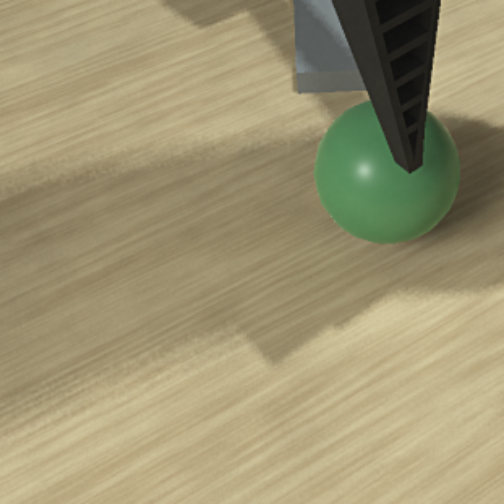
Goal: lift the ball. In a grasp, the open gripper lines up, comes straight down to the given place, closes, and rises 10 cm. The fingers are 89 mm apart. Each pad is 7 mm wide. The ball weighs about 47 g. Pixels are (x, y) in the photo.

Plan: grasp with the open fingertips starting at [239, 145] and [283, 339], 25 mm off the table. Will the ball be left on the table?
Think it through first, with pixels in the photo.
Way in: clear.
Between the pads: nothing. They close 20 mm to the side of it.
Answer: Yes.
